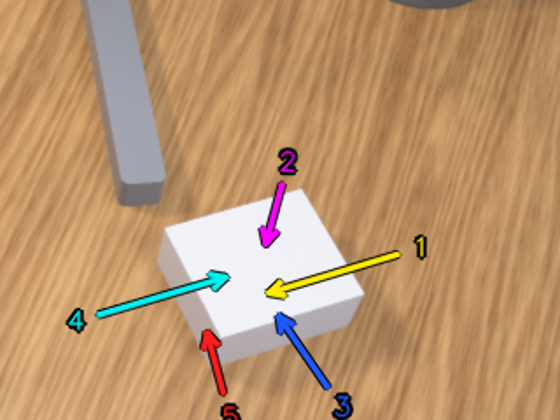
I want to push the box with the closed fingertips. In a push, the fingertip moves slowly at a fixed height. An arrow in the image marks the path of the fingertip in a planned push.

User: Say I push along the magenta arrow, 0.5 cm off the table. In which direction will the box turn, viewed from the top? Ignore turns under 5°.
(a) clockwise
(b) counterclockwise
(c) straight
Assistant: a
